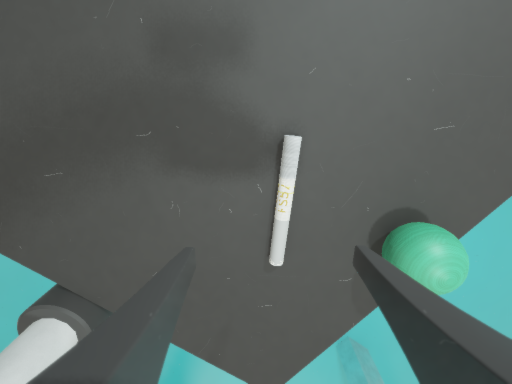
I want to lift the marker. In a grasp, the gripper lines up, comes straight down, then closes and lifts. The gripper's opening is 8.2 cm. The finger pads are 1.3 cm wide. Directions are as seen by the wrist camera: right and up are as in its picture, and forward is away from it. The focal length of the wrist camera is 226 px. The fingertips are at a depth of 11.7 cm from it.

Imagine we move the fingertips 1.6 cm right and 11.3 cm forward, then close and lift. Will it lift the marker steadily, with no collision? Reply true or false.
false

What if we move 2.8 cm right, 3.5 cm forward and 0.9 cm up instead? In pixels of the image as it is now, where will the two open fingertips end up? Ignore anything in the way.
(251, 228) and (373, 227)

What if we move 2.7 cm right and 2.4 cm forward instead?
(248, 245) and (379, 243)
